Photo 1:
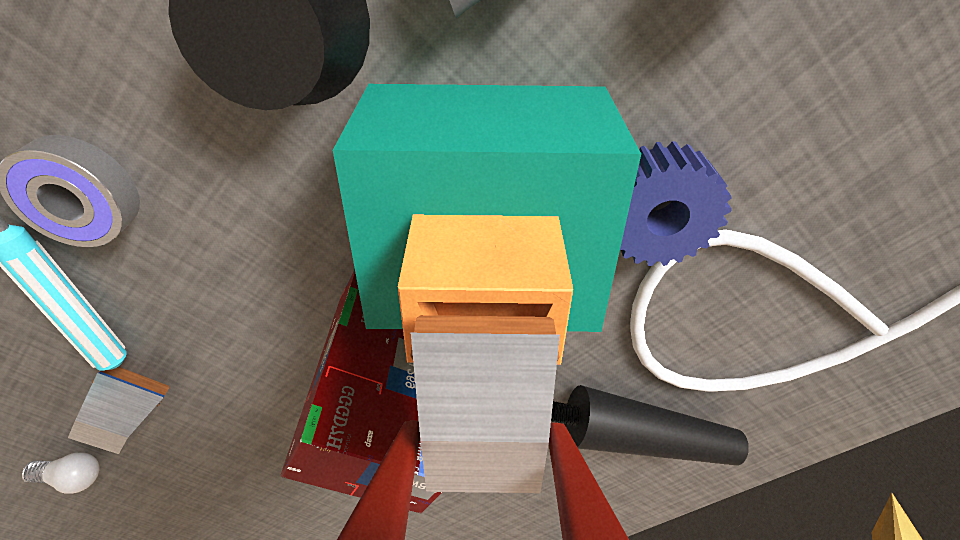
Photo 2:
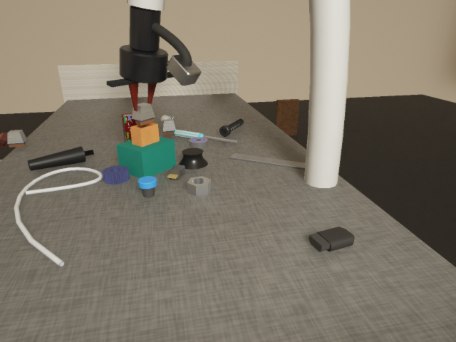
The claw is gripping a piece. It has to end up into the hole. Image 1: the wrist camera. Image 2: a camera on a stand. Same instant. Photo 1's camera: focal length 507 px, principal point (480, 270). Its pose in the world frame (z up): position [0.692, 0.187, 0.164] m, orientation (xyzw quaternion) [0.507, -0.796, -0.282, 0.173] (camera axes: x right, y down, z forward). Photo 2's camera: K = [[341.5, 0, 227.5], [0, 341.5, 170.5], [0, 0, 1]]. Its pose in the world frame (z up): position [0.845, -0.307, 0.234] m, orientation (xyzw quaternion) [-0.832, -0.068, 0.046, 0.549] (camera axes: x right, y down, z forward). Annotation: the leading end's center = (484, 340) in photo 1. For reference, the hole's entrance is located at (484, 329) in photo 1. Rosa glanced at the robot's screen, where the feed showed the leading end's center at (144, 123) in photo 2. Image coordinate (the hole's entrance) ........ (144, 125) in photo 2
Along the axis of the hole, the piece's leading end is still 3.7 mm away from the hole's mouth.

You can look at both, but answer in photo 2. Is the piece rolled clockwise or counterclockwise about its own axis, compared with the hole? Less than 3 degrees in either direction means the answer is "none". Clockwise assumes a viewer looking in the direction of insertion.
none
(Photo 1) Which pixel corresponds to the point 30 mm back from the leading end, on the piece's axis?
(484, 458)
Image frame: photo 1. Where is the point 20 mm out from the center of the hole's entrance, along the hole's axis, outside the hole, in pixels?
(484, 398)
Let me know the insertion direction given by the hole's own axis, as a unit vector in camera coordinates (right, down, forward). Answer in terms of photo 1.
[0.01, -0.62, 0.78]
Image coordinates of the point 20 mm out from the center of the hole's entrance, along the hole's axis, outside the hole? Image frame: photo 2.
(143, 113)
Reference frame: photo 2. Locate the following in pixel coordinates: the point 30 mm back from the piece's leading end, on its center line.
(142, 105)
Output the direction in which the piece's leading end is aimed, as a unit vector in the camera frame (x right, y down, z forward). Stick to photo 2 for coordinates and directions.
[0.00, 0.92, 0.39]
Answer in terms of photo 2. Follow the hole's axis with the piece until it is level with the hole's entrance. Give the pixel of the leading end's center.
(144, 125)
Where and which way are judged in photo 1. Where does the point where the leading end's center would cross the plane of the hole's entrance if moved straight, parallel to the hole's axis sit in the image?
(484, 329)
